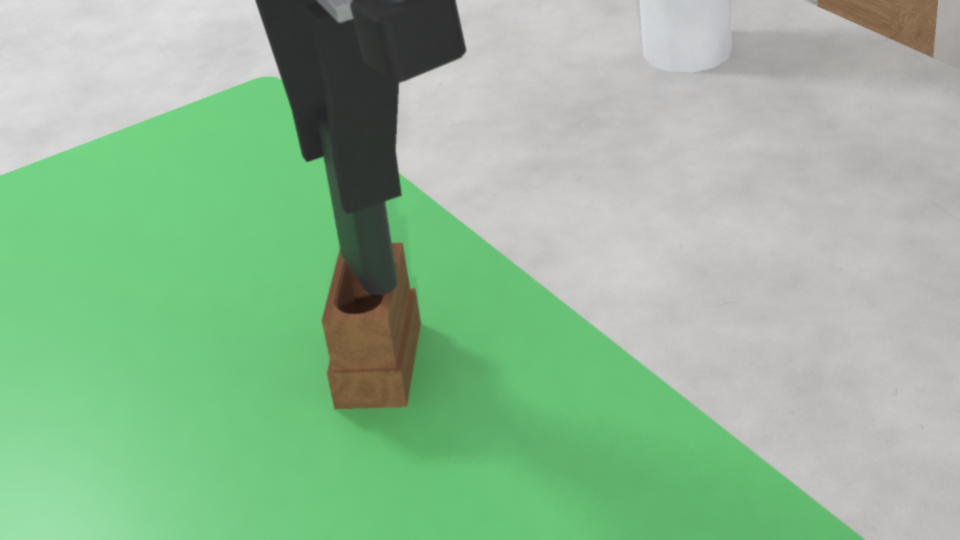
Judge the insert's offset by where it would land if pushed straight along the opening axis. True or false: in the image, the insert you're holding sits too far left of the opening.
False
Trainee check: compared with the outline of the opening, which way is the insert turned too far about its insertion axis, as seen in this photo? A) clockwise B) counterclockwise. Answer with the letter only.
B
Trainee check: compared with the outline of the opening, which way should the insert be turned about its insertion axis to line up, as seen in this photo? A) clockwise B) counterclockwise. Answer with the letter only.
A
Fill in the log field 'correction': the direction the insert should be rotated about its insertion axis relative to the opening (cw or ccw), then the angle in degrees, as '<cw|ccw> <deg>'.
cw 29.4
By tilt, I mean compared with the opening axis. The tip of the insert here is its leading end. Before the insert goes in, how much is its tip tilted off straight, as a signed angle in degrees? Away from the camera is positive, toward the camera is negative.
+3.5°
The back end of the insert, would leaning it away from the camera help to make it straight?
Yes
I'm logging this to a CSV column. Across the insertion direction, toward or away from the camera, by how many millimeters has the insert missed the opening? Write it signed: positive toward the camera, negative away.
-3.7
